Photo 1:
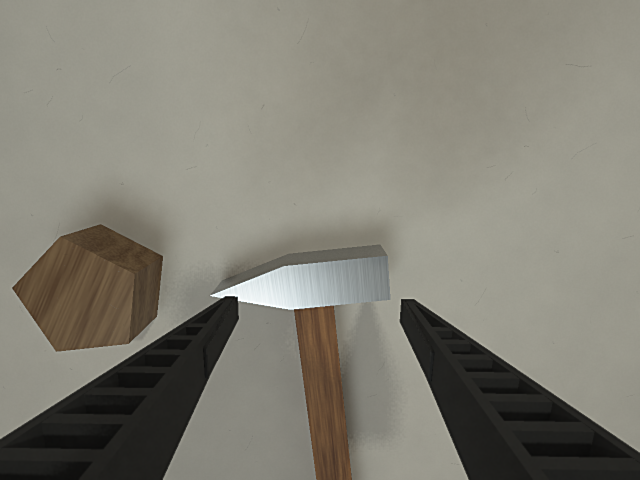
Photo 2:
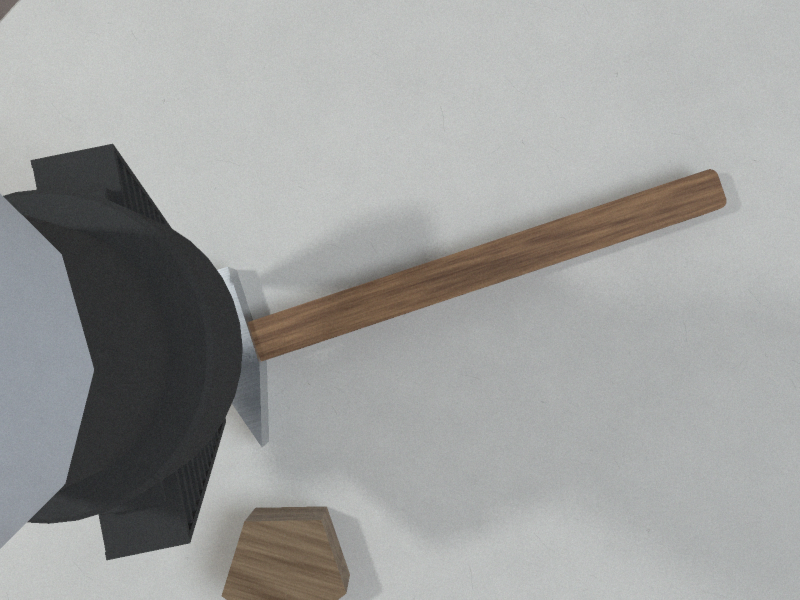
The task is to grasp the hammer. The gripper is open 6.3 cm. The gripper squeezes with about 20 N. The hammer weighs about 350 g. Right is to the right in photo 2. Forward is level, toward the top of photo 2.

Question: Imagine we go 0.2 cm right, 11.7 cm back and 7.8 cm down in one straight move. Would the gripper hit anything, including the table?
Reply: Yes
